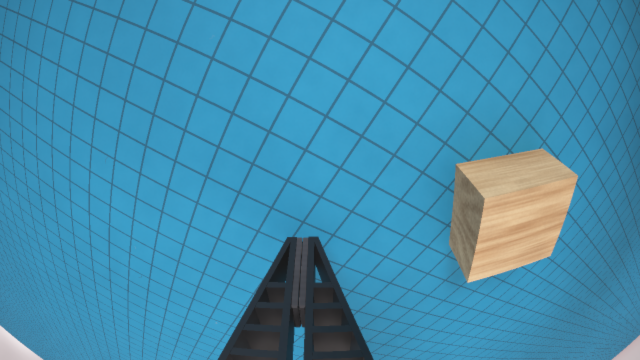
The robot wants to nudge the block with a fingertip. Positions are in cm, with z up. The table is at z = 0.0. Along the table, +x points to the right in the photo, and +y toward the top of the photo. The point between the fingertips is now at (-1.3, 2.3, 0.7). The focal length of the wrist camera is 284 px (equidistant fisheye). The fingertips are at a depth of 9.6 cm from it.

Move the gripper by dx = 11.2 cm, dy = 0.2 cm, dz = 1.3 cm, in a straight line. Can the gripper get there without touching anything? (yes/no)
no

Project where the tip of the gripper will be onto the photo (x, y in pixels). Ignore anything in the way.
(572, 246)

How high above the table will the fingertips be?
2.0 cm

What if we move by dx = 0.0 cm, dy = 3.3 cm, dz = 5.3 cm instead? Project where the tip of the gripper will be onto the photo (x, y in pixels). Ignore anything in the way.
(279, 342)

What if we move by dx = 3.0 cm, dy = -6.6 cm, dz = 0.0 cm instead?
(368, 338)

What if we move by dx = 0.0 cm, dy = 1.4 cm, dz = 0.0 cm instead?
(302, 216)

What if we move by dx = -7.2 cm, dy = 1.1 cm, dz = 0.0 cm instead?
(120, 217)
